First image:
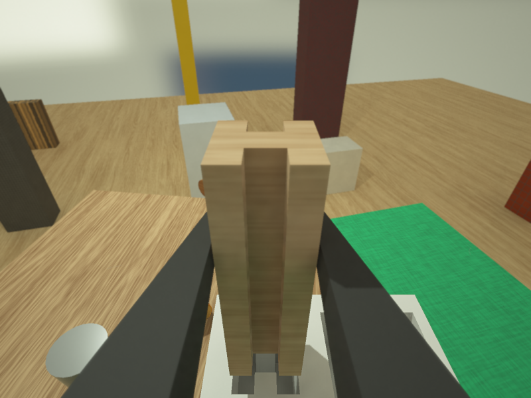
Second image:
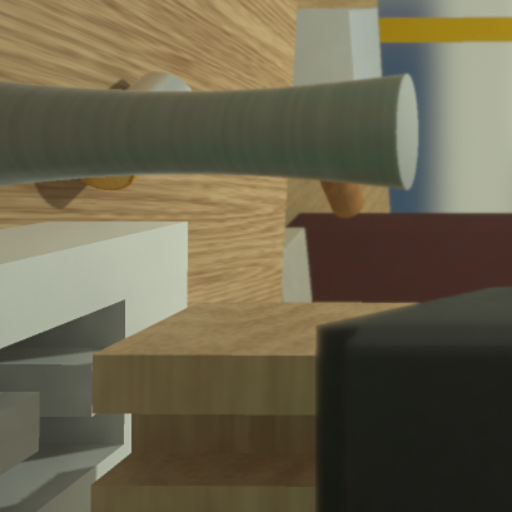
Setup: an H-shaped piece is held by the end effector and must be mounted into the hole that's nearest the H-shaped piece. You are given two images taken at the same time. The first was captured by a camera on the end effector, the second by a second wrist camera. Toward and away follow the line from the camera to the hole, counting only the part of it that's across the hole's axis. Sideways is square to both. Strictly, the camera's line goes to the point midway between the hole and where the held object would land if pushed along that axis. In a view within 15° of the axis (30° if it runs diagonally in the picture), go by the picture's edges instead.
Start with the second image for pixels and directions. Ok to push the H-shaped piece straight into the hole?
Yes. It's lined up and straight, so slide it straight in.
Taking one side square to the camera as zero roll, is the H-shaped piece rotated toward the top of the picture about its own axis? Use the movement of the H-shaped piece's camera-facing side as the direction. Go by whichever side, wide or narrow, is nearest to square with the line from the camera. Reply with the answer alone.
no
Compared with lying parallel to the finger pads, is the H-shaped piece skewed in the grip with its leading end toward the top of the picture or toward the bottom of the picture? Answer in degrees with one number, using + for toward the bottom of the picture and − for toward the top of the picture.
0
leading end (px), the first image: (265, 341)
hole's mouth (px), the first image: (265, 359)
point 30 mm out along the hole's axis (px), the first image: (265, 334)
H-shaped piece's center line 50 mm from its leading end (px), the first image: (265, 290)
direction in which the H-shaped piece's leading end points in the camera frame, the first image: [0.00, 0.83, 0.56]
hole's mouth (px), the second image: (67, 405)
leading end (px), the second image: (152, 405)
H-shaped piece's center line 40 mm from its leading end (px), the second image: (306, 406)
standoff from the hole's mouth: 22.4 mm
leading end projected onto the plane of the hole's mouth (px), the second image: (66, 405)
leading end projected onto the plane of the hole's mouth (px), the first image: (265, 359)
